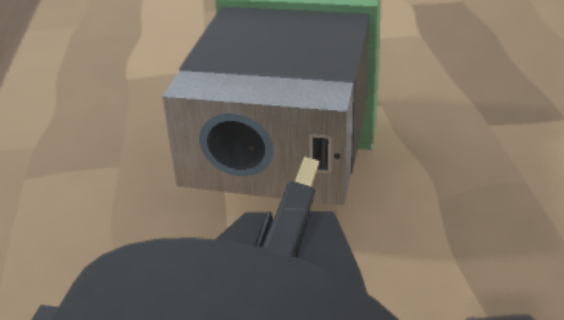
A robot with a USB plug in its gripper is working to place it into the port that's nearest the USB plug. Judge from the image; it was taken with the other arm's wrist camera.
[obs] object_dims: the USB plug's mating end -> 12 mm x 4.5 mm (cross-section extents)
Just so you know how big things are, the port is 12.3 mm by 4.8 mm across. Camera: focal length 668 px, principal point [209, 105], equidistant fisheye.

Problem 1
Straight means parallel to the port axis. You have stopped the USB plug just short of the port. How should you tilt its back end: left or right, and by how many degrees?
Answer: Right, 2°

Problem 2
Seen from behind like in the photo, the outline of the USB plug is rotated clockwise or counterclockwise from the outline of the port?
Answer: clockwise

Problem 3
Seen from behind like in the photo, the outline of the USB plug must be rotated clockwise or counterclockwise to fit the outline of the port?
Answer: counterclockwise

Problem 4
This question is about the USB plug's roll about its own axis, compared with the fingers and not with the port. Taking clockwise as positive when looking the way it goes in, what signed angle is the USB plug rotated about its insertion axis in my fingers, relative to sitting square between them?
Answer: 21°

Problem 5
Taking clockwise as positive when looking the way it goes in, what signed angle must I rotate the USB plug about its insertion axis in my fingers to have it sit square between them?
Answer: -21°

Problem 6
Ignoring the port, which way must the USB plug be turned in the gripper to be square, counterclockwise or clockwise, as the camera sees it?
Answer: It must be turned counterclockwise in the gripper.

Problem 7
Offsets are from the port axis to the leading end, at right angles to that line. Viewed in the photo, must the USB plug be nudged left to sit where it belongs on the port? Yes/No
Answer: No

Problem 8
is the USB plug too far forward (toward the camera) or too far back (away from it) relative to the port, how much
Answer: too far forward, 6 mm

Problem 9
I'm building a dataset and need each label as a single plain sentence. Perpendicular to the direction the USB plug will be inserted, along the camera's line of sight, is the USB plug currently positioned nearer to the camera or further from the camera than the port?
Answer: It is positioned nearer to the camera.

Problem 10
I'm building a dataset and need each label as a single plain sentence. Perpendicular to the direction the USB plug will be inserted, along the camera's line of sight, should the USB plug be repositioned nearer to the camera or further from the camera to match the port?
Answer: It should be repositioned further from the camera.

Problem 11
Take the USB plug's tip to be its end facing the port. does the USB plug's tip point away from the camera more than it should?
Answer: no
